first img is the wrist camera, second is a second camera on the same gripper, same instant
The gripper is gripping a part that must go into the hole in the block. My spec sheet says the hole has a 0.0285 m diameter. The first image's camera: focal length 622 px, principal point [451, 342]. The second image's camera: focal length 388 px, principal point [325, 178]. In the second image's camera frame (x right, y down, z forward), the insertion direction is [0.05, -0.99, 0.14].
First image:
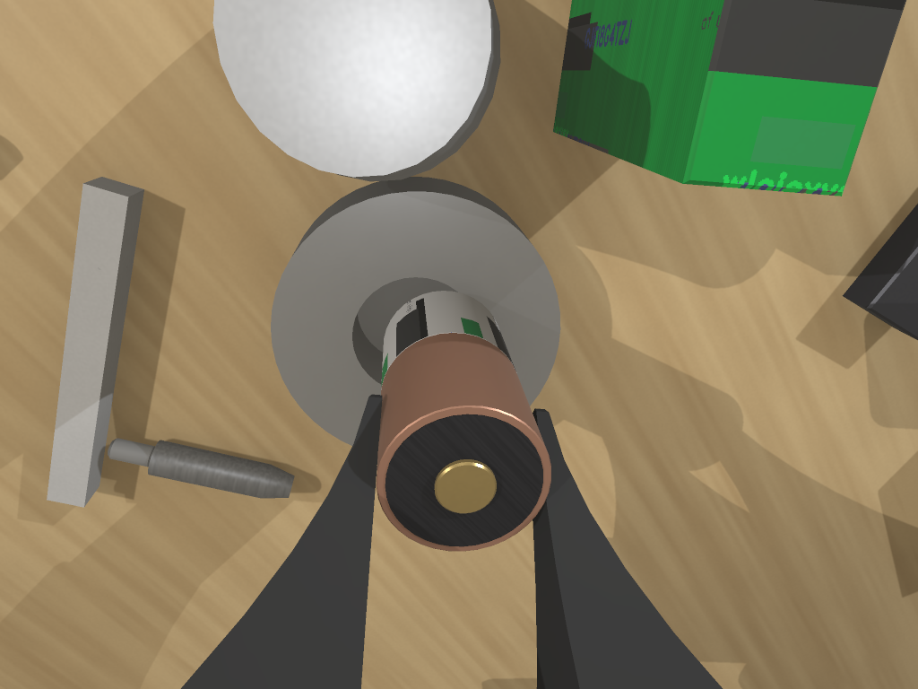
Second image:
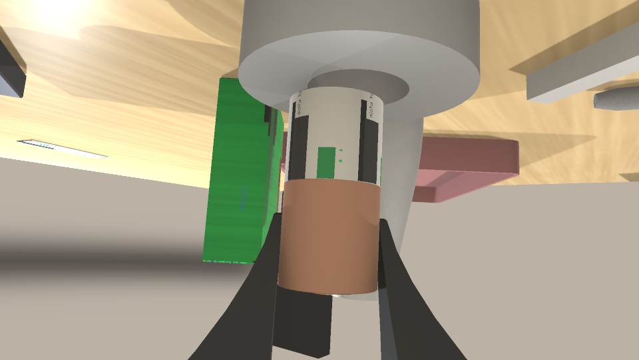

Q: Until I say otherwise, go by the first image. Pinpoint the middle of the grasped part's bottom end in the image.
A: [442, 346]
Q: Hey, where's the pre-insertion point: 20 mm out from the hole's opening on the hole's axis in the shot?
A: [418, 377]
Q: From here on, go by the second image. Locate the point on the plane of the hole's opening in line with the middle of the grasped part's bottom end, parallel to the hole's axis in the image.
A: [337, 89]
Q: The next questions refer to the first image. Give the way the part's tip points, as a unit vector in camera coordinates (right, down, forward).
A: [-0.08, -0.40, 0.91]
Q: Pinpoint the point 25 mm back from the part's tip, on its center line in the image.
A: [451, 401]
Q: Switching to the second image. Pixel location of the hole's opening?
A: [357, 90]
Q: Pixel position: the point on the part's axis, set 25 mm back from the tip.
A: [332, 191]
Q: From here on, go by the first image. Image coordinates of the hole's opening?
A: [415, 337]
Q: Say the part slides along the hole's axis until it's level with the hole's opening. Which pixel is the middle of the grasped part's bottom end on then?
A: [441, 338]
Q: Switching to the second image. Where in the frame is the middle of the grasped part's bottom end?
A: [336, 102]
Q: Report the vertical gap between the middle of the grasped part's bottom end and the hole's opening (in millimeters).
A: 4.0
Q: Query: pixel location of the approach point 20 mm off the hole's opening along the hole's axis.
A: [354, 160]
